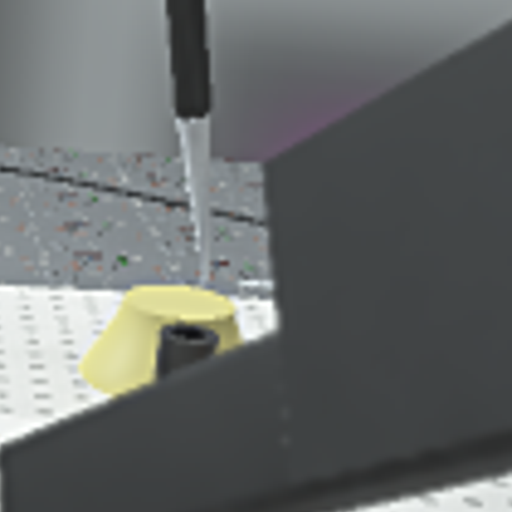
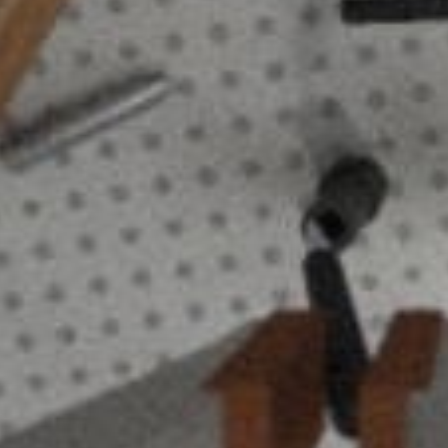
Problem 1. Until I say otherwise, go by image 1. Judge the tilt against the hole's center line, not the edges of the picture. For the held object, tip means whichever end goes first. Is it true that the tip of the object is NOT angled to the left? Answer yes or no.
yes
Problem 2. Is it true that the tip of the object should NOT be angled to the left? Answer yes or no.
no
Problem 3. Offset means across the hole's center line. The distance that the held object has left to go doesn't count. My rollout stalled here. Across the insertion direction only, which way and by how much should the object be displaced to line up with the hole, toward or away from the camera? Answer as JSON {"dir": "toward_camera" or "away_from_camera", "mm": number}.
{"dir": "away_from_camera", "mm": 4}
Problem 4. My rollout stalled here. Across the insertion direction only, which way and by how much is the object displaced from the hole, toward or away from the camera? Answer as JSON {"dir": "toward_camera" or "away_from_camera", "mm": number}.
{"dir": "toward_camera", "mm": 4}
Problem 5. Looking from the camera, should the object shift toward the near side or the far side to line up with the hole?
Far side
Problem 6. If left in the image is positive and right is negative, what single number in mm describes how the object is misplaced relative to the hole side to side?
-2 mm
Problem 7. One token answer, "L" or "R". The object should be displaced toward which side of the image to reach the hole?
L
